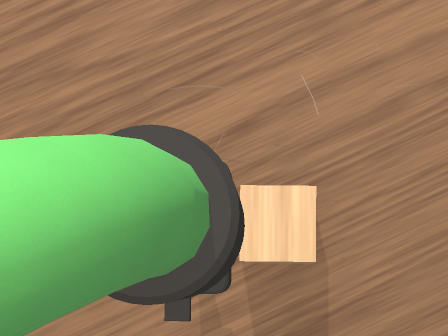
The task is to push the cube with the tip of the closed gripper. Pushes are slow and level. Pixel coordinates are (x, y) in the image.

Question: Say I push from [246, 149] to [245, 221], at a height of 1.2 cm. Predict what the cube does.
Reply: It slides, and turns counterclockwise by about 40° (seen from above).
